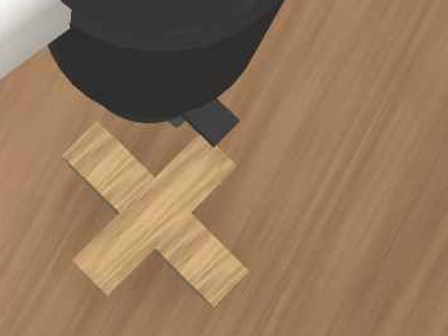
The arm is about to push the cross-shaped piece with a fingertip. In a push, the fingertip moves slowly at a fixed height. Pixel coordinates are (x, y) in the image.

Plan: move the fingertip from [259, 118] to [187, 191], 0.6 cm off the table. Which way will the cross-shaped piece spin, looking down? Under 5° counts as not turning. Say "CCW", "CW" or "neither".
neither
